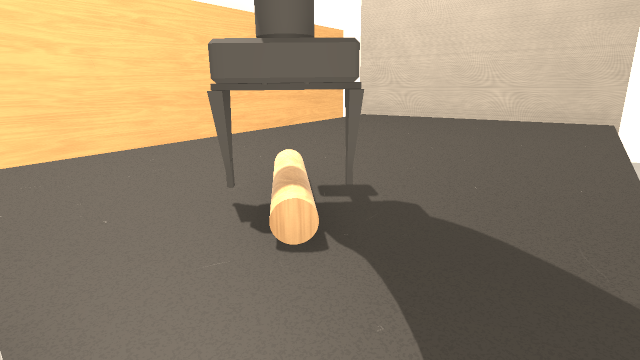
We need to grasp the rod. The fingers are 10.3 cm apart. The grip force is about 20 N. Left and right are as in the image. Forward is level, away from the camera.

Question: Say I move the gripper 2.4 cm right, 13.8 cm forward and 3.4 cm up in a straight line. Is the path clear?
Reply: Yes
